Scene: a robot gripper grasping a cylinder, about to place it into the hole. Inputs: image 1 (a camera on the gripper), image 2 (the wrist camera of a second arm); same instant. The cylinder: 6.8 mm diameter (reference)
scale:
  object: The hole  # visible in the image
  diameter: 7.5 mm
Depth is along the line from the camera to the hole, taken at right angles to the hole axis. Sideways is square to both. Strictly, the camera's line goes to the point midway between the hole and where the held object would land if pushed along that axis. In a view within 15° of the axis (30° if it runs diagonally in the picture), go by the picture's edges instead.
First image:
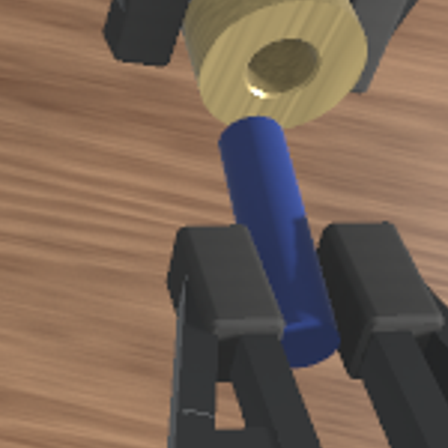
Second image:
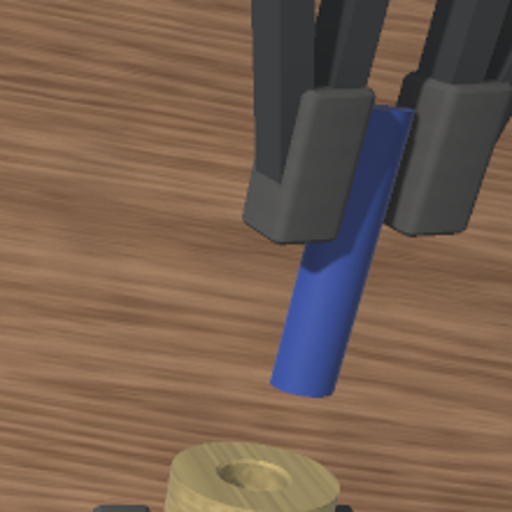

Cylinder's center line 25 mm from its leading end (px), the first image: [294, 314]
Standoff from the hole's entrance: 9 mm
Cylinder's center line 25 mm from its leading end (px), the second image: [366, 148]
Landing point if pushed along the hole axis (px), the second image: [284, 463]
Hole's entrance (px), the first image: [281, 69]
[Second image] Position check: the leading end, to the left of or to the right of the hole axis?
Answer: Right
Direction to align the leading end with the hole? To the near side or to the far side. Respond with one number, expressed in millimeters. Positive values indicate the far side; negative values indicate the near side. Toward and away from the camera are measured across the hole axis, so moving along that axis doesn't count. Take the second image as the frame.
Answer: -5
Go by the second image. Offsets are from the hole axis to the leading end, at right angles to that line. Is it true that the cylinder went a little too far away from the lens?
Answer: Yes
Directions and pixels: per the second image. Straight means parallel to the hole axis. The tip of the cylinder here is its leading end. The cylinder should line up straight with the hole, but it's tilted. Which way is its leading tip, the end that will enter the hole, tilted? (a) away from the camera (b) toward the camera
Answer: b
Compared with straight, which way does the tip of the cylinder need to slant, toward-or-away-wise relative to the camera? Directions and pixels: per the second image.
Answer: Away from the camera
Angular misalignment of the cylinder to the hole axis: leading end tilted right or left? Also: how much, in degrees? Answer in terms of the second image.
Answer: Left, 2°
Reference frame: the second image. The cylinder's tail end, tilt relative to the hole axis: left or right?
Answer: Right
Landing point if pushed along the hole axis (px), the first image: [232, 84]
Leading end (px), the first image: [250, 140]
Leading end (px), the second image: [301, 386]
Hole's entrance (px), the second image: [253, 474]
